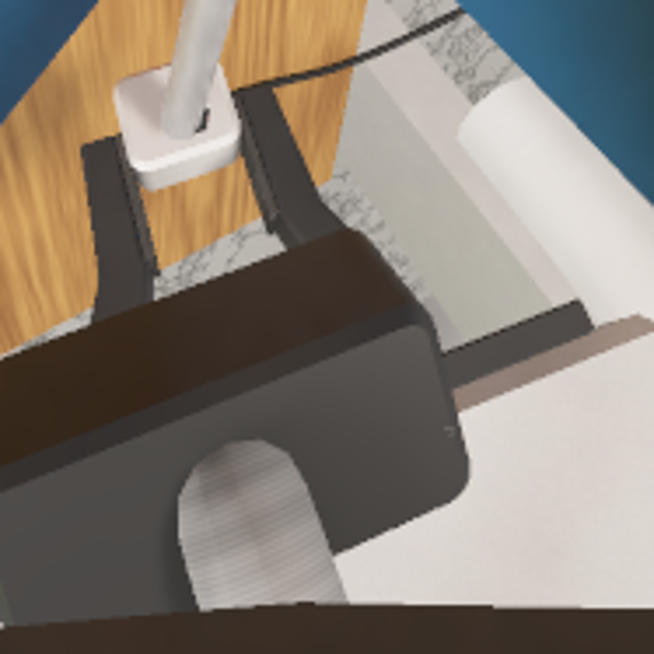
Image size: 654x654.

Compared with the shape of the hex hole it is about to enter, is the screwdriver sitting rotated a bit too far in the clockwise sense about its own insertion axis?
Yes

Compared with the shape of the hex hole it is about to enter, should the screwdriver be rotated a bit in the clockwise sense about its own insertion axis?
No

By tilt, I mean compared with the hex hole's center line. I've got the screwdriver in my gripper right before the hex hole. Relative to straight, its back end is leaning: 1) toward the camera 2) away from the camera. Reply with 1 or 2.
2

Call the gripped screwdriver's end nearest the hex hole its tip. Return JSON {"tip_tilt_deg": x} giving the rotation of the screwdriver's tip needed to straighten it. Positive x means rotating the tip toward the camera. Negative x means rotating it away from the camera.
{"tip_tilt_deg": -4}

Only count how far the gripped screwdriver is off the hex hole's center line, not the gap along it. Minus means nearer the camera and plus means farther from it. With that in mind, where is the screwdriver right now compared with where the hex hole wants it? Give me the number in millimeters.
-2.1 mm

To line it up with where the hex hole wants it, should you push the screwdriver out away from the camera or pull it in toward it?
Push out

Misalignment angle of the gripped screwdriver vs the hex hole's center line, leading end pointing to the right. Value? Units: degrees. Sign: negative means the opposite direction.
-11

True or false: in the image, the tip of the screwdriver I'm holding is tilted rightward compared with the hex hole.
False

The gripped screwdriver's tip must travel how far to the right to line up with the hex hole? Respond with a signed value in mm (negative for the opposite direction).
2.6

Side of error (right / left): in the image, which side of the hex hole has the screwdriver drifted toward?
Left
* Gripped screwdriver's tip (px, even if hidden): (179, 124)
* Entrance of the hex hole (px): (190, 115)
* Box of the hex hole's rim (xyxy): [171, 96, 209, 134]
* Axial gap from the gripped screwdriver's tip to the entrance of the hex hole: 2.3 mm
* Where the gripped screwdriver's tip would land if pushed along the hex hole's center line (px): (180, 127)
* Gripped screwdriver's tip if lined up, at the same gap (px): (189, 111)
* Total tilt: 11°
